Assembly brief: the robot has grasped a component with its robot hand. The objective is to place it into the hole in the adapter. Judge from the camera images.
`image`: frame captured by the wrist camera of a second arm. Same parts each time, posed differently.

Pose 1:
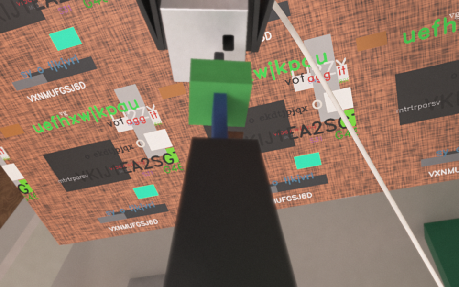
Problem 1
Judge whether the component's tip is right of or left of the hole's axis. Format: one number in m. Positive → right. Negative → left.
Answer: -0.003

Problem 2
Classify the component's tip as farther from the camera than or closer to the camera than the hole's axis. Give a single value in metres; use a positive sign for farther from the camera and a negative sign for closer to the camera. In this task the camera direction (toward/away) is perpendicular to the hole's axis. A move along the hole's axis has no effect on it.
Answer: 0.002

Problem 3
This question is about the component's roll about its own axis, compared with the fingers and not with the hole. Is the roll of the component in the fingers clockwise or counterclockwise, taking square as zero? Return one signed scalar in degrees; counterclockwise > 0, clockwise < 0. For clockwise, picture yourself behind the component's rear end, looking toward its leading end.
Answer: 0.0

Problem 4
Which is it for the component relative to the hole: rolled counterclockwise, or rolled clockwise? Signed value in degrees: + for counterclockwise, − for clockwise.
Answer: -5.2
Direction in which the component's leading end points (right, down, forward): [-0.02, -0.80, 0.60]

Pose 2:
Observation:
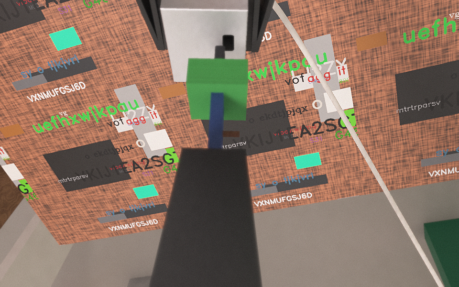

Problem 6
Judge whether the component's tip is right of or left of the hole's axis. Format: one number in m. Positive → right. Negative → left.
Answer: -0.003

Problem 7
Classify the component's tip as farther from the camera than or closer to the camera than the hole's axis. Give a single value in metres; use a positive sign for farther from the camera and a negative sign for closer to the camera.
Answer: 0.002

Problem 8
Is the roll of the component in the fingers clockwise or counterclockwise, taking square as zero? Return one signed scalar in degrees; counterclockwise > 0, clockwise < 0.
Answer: 0.0

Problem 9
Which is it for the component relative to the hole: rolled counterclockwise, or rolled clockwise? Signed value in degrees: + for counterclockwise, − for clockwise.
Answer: 0.0
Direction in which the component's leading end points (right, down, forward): [0.03, -0.87, 0.49]

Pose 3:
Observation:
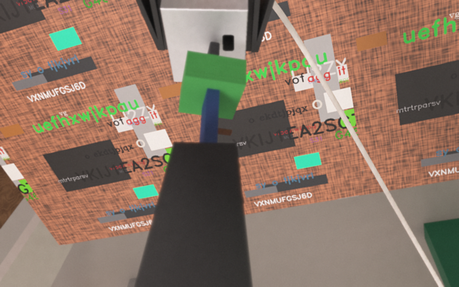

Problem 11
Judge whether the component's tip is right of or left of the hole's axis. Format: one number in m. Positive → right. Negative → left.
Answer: -0.005

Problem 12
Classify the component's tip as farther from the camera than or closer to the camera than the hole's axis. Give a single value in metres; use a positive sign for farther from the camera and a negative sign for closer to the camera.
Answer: 0.001

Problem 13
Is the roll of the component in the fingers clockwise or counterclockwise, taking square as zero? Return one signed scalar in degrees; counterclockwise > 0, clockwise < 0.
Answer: -11.9

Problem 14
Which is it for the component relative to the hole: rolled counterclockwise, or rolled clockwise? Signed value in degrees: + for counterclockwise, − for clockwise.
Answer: -11.9
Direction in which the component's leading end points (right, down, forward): [0.02, -0.87, 0.49]

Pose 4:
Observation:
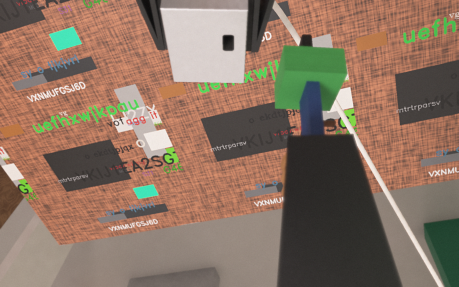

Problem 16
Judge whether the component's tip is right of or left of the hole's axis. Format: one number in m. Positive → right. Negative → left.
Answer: 0.025

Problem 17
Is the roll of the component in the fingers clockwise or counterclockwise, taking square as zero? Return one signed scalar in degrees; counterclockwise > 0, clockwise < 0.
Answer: -9.0

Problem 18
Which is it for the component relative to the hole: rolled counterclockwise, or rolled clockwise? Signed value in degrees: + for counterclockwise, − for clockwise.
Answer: -2.8
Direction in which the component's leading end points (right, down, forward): [0.03, -0.87, 0.49]

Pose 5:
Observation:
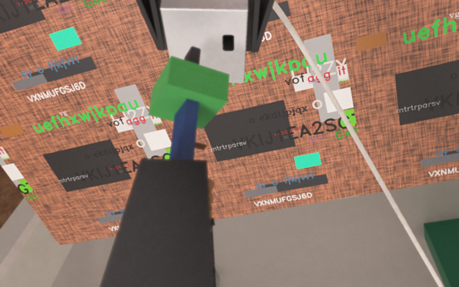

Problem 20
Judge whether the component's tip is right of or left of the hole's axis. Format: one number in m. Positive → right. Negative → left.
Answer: -0.011

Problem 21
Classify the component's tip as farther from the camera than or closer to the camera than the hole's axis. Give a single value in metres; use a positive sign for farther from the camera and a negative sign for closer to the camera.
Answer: -0.002

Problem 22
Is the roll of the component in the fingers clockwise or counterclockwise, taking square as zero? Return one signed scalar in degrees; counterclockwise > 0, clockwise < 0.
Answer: -25.6

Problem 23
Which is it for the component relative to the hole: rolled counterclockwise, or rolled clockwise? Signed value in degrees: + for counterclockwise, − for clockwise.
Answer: -25.6
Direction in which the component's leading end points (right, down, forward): [0.05, -0.90, 0.44]

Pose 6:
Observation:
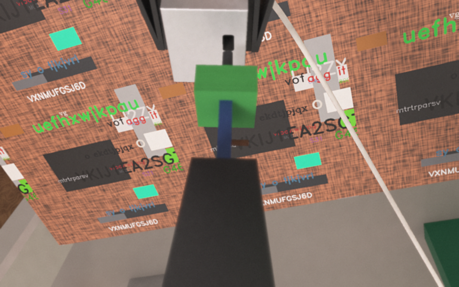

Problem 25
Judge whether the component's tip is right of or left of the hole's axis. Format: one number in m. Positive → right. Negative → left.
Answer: 0.000

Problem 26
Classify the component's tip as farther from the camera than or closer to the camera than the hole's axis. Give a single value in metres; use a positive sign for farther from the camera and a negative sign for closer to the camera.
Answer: 0.000

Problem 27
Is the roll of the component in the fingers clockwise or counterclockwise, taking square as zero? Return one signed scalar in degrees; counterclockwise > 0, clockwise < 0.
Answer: 0.0

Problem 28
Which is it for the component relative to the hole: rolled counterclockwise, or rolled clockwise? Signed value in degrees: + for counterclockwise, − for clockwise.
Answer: 0.0
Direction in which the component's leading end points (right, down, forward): [0.03, -0.87, 0.49]

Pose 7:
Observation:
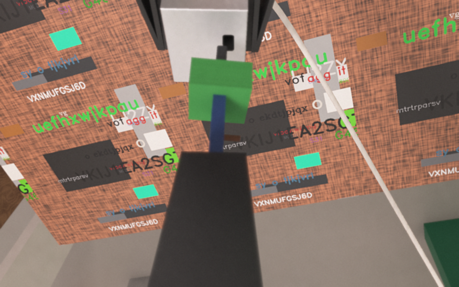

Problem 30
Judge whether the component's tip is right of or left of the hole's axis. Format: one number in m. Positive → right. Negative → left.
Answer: -0.002

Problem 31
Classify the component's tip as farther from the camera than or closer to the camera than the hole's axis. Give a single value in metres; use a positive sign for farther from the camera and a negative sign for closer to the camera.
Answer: -0.001

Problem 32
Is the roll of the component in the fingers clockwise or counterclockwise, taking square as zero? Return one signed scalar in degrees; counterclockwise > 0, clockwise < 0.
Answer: -5.1

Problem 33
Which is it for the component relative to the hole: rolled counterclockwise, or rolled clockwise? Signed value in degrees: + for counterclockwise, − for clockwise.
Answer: -5.1
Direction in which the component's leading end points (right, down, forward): [0.04, -0.88, 0.48]

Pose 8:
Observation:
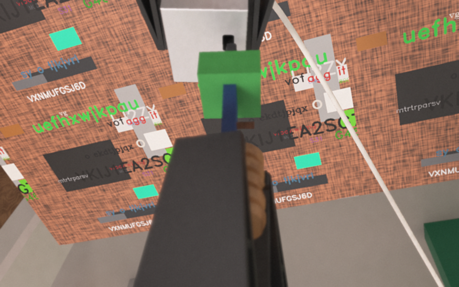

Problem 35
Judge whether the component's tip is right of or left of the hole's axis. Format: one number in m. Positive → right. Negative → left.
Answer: 0.001

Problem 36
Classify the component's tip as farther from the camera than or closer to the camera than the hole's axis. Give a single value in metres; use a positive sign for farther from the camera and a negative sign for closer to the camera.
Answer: 0.000

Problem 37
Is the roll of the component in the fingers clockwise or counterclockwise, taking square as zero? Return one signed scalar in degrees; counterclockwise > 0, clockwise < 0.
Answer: -15.5

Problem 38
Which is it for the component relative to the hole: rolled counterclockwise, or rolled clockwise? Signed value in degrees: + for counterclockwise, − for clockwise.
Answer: 3.5
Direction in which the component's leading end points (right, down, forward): [0.02, -0.80, 0.60]
